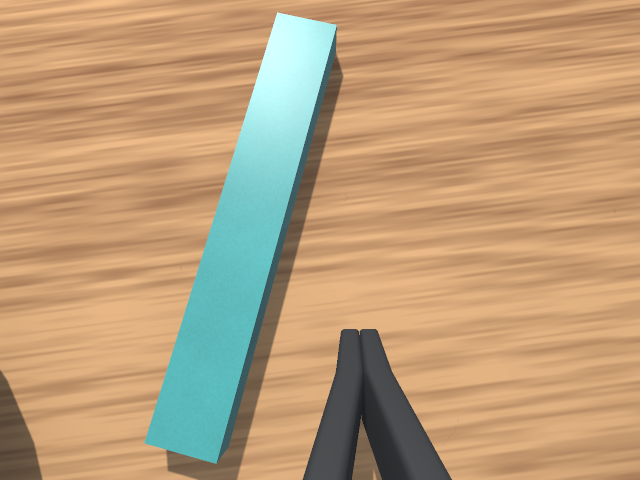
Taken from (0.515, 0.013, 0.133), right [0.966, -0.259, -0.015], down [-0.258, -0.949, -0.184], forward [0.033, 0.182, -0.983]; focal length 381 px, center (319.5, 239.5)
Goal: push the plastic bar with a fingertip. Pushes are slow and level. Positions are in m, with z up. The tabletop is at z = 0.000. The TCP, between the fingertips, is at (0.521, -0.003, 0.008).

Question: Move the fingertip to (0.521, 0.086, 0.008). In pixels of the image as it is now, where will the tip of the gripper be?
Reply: (291, 106)

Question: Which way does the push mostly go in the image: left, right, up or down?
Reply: up

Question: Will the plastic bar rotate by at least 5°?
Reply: Yes.
